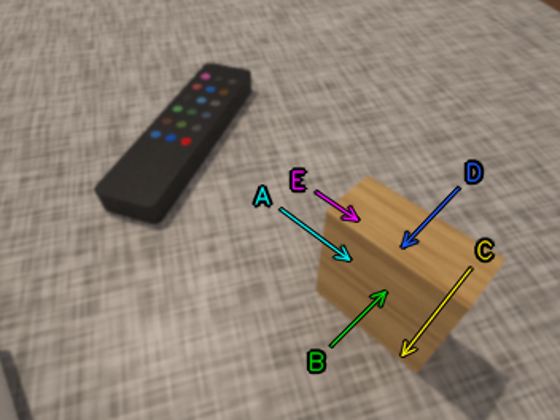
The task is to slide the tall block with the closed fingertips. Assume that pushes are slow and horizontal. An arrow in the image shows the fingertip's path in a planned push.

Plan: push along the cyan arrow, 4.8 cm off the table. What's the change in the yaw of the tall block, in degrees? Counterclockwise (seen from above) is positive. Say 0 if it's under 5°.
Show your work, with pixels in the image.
The push goes from (281, 209) to (349, 259).
In the image, it goes mostly right.
The center of mass is at (392, 278). Projected to the push's height, it's at (399, 263).
The push's line passes below the center of mass.
Pushing right, below the center of mass, turns it counterclockwise.
Answer: 6
